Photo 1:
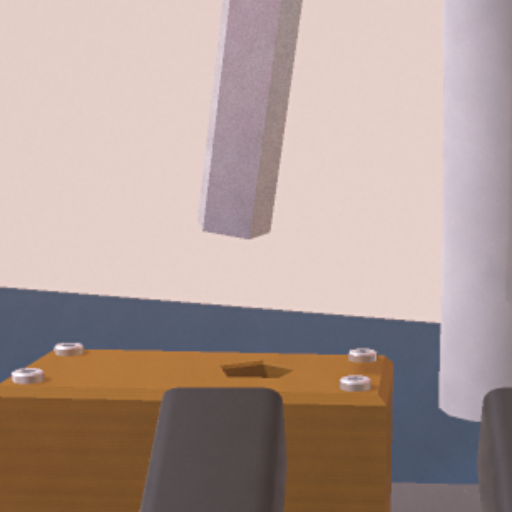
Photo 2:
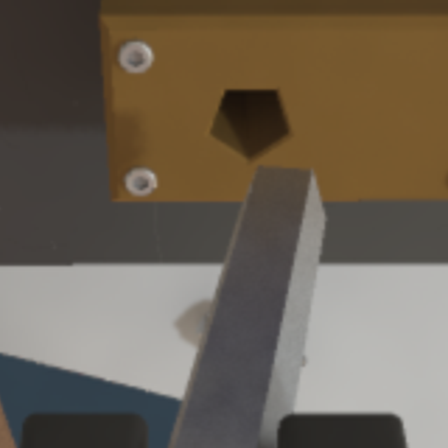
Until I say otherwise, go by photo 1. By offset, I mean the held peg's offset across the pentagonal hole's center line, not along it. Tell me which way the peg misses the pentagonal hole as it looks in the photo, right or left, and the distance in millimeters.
Left, 4.1 millimeters
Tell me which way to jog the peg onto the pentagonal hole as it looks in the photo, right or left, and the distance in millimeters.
Right, 4.1 millimeters
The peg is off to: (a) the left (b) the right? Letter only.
a
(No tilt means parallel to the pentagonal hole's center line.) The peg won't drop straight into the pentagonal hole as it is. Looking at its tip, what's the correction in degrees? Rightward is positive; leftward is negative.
+8°
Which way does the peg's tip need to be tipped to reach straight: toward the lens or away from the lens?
Toward the lens, by 8°.
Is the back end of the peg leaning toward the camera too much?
Yes
